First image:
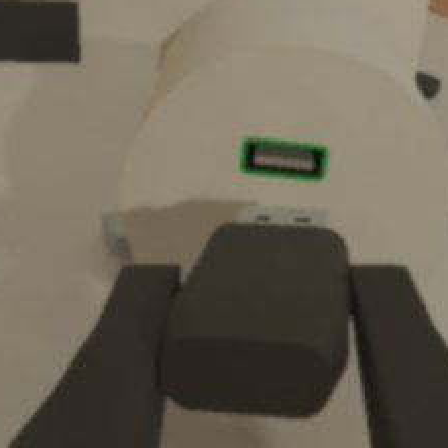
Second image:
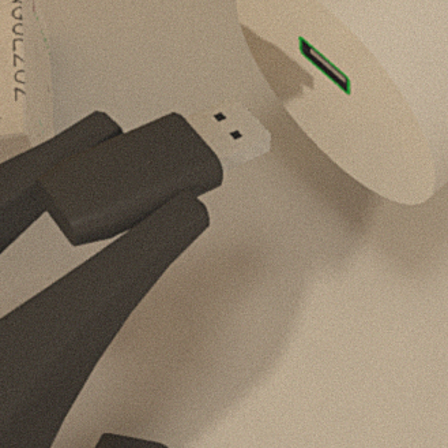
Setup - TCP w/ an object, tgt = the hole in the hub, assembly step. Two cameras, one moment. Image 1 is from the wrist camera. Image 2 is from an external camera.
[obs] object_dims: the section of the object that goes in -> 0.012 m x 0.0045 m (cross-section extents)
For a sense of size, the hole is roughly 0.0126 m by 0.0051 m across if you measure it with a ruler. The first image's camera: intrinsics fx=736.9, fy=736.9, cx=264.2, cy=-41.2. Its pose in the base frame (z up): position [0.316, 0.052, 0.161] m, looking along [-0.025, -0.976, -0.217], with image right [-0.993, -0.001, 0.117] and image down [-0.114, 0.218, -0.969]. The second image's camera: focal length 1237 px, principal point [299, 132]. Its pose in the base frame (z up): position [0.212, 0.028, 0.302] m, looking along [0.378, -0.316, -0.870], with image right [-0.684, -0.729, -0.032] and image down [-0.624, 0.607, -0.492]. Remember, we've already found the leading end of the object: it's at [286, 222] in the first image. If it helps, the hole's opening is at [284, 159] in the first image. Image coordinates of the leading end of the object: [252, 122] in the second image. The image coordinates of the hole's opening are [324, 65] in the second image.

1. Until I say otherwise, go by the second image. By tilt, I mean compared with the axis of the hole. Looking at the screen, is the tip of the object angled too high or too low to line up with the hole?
Too low

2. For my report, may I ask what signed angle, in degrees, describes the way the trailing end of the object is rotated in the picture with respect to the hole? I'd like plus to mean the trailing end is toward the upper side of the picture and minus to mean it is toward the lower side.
+13°

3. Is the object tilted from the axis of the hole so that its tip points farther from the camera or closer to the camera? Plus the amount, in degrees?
9° farther

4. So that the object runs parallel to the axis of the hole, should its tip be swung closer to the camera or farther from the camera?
Closer

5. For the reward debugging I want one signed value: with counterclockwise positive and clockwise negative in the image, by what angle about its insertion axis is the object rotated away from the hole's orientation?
7°

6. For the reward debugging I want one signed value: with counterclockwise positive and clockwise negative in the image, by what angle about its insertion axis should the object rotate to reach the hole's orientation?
-7°
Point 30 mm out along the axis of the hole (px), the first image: [290, 276]
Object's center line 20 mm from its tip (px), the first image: [271, 279]
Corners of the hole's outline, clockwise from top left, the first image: [247, 141], [324, 149], [320, 177], [244, 169]
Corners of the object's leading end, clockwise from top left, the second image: [235, 94], [272, 134], [270, 151], [234, 111]
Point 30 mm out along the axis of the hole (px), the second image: [205, 162]
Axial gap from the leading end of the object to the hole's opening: 18.2 mm
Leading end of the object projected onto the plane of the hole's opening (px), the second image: [323, 64]
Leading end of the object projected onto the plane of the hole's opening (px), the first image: [283, 159]

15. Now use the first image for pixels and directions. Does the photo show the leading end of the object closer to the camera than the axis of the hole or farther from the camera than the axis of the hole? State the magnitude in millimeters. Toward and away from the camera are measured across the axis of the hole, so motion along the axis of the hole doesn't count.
0.0 mm
